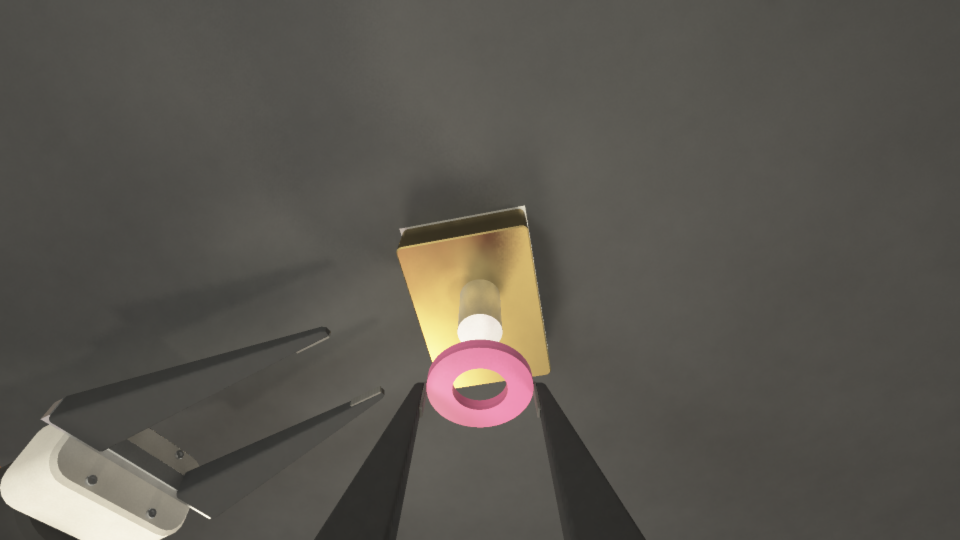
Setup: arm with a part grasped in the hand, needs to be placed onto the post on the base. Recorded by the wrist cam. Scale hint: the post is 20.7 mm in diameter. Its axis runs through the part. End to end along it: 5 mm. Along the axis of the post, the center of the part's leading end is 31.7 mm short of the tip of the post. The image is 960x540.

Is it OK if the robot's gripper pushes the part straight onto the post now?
Yes. It's lined up and straight, so guide it straight on.
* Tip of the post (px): (479,332)
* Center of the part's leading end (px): (479,380)
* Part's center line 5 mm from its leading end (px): (480,389)
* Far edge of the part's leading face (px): (479,417)
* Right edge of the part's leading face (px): (531,380)
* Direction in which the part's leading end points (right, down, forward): [-0.01, -0.49, 0.87]
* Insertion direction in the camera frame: [0.00, -0.49, 0.87]
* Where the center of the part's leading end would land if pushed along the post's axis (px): (479,332)
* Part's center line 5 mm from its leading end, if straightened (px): (479,389)
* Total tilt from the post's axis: 0°
